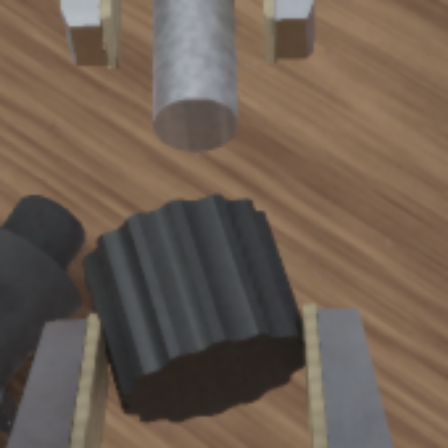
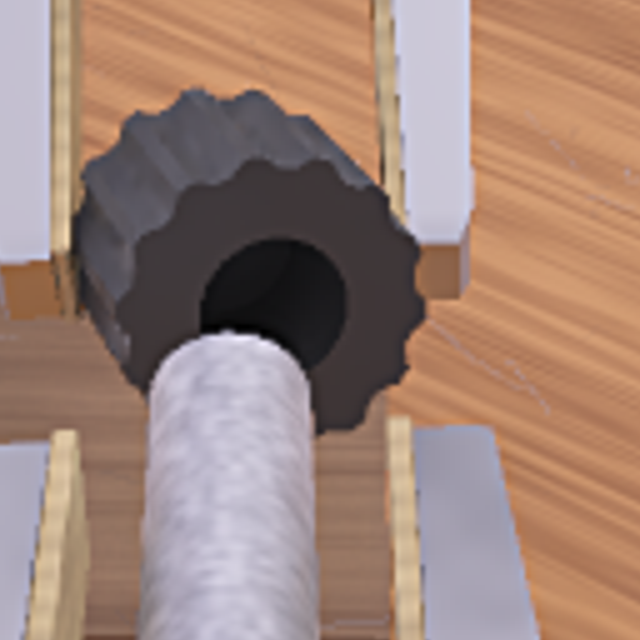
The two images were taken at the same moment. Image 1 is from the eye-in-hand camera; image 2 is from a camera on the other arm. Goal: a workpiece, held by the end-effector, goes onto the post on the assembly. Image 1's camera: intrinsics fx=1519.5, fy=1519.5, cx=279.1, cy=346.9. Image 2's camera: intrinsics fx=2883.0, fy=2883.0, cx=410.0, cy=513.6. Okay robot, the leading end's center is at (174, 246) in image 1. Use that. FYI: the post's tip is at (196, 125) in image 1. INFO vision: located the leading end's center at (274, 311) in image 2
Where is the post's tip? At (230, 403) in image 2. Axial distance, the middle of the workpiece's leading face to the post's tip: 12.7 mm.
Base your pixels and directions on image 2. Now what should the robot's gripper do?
Swing the workpiece's rear end 15 degrees to the right and 9 degrees toward the viewer, pivoting on its leading end. Move the workpiece 0.2 cm to the left and 0.2 cm toward the viewer. Then slide it straight on.
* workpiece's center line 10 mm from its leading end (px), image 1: (204, 339)
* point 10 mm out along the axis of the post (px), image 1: (197, 209)
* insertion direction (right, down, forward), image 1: [-0.04, -0.86, 0.50]
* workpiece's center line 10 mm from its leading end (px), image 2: (230, 254)
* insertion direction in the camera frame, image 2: [0.05, 0.55, -0.83]
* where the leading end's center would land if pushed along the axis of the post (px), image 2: (276, 431)
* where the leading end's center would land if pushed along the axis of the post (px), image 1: (174, 138)
